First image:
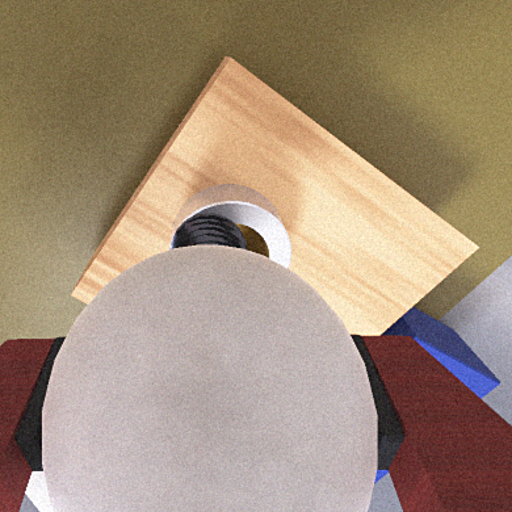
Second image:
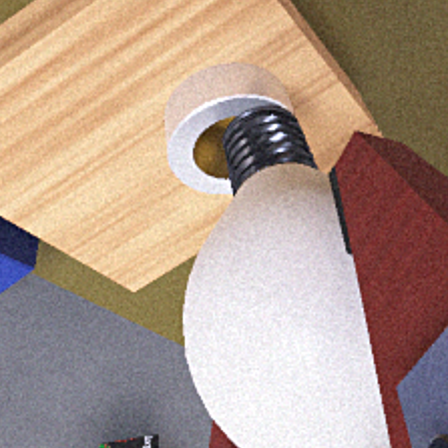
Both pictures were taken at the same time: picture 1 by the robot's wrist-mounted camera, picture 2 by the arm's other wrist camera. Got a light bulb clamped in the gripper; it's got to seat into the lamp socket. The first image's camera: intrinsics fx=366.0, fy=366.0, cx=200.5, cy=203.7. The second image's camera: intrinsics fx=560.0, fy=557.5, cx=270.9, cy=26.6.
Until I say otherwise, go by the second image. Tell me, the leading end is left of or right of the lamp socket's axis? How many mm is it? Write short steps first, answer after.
Leading end at (261, 134), lamp socket at (236, 148)
Gap along the axis ≈ 0.3 mm
Pushed straight in, it lands at (261, 133)
Its miss has a component of 28.0 px right
Scale that way ≈ 4.8 px/mm
Offset = 28.0 / 4.8 = 5.8 mm
Final answer: Right, 5.8 mm
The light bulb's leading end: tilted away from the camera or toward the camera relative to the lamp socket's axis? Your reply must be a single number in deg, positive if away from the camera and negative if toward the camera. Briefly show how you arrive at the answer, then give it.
Leading end at (261, 134)
50 mm back along its center line: (336, 385)
If it were straight, that would be at (338, 388)
The difference has a component of 2.9 px toward the camera
At about 3.35 px/mm, that's 2.9 / 3.35 = 0.9 mm
Its tail end leans asin(0.9 / 50) = 1° that way, so its leading end points away from the camera
Final answer: 1
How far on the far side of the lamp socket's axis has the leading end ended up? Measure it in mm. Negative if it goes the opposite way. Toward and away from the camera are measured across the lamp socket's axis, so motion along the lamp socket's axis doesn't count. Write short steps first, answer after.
The second image: leading end at (261, 134), lamp socket at (236, 148)
The first image: leading end at (208, 244), lamp socket at (230, 258)
Let g be the gap along the axis, d the offset away from the second image's camera, and s the offset to the right in the second image
s ≈ 5.8 mm
In the second image it looks -1.5 mm out along the axis: 0.71 g + 0.7 d - 0.02 s = -1.5
In the first image it looks -4.4 mm across the axis (right is positive): 0.91 d - 0.41 s = -4.4
Solving: g = 0.2 mm, d = -2.2 mm
Final answer: -2.2
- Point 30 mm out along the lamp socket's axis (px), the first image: (242, 359)
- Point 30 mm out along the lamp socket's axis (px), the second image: (267, 276)
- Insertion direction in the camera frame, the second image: [-0.22, -0.53, 0.82]
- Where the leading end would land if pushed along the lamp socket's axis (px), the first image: (208, 244)
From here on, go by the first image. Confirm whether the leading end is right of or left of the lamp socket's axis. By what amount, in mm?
Left, 4.6 mm
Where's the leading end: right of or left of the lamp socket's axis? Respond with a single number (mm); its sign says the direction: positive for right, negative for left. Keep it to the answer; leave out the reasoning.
-4.6
